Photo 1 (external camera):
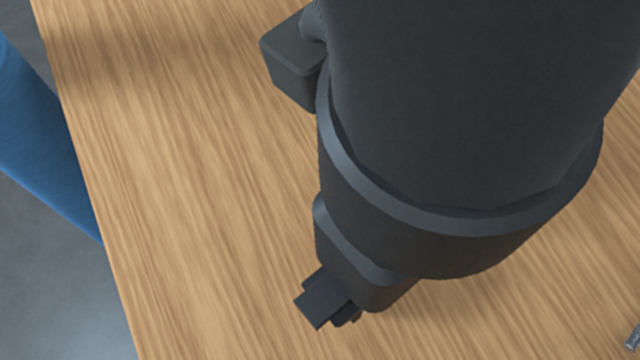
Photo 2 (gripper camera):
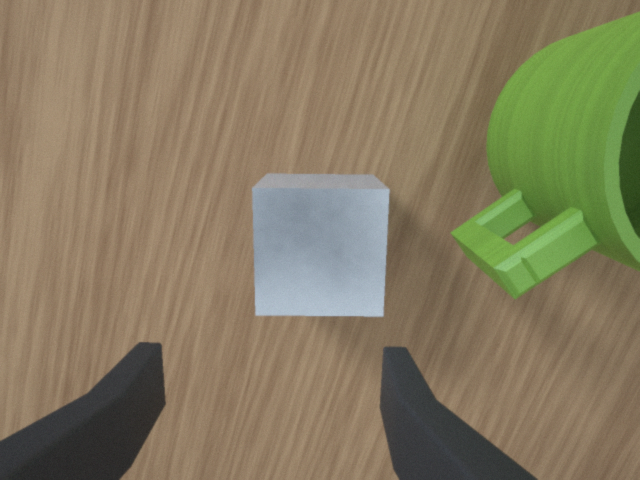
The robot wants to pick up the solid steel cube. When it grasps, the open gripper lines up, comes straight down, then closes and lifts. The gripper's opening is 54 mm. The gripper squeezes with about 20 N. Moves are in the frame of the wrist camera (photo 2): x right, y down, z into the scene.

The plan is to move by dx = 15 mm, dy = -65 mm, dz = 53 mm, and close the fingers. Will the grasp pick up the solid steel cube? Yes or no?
No

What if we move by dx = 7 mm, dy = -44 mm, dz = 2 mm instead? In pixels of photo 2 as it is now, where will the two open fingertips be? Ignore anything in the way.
(194, 199) and (407, 204)
